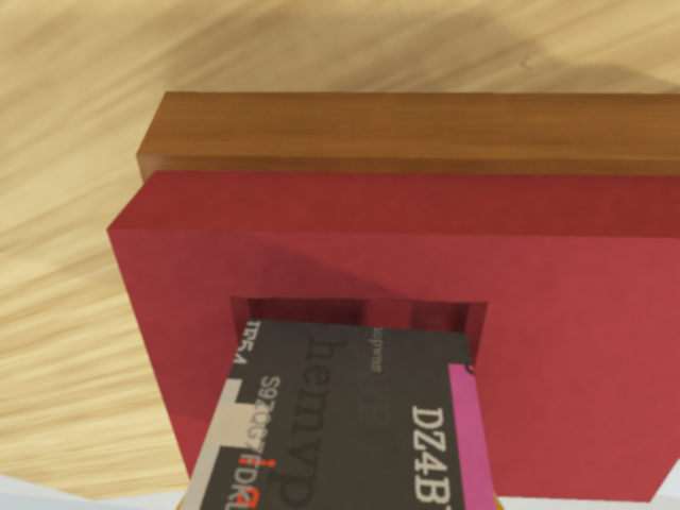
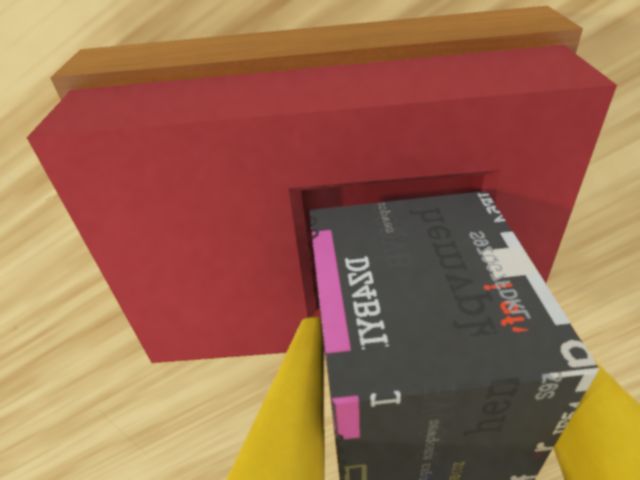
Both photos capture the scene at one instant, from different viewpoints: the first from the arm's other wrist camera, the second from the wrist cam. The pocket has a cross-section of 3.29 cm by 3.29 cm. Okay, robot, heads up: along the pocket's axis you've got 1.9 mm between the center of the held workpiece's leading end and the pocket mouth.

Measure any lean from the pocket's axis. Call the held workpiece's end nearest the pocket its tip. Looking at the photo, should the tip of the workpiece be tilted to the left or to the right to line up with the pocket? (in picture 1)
To the left.
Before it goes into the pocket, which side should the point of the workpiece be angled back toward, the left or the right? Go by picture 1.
It should be angled back toward the left.
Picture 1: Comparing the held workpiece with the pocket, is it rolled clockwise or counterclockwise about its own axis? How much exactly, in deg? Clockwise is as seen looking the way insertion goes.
1° clockwise
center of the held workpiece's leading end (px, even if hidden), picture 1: (354, 394)
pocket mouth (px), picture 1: (356, 385)
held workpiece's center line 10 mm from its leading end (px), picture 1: (349, 450)
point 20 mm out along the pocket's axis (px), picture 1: (353, 506)
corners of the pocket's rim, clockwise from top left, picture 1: (244, 306), (472, 311), (446, 448), (266, 442)
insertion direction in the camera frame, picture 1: [0.04, -0.57, 0.82]
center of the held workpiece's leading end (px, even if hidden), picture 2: (394, 263)
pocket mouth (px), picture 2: (391, 256)
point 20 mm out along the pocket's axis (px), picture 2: (410, 338)
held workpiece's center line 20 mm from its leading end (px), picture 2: (420, 347)
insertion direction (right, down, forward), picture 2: [-0.04, -0.65, 0.76]
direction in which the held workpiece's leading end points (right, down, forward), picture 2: [-0.09, -0.65, 0.76]
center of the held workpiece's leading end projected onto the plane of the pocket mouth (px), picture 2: (393, 256)
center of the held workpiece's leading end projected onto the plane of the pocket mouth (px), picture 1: (354, 385)
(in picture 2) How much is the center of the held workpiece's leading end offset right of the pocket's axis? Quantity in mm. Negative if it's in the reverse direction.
0.2
